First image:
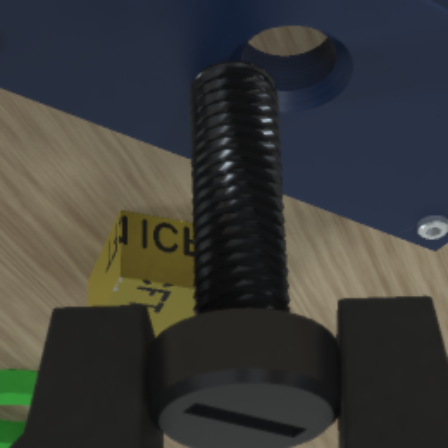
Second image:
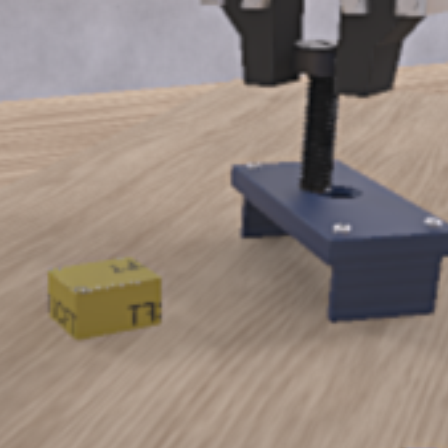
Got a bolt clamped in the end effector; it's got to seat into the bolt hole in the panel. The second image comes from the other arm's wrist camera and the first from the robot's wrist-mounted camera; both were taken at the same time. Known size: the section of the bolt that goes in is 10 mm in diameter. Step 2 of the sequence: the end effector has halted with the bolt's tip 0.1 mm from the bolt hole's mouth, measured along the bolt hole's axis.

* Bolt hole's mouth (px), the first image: (289, 71)

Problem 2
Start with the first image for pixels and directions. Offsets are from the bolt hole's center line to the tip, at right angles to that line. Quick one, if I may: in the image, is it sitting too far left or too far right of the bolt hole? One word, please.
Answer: left

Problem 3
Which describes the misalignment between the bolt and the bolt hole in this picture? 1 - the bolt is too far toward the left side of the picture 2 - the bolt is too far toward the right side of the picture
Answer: 1
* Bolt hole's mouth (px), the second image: (338, 192)
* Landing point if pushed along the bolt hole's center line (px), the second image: (314, 189)
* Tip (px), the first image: (233, 88)
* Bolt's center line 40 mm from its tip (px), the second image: (327, 46)

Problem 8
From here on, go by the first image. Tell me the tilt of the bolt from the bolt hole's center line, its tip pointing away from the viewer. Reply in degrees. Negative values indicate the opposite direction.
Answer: 0

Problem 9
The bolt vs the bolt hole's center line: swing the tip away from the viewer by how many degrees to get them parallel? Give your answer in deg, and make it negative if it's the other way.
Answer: 0

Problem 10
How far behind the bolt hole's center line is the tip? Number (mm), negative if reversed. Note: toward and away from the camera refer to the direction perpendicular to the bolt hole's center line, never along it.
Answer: 2
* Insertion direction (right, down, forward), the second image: [0.00, 0.92, 0.38]
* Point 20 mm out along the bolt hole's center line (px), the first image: (299, 224)
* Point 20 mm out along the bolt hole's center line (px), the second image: (344, 122)
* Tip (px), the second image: (314, 189)
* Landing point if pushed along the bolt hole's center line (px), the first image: (233, 87)

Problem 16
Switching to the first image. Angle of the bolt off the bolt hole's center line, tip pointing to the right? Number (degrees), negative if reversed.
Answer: 0
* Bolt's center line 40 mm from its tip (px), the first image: (246, 414)

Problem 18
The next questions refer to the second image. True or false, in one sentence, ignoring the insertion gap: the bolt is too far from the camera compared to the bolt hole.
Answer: True, it is too far from the camera.

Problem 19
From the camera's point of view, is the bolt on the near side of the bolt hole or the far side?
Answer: The far side.
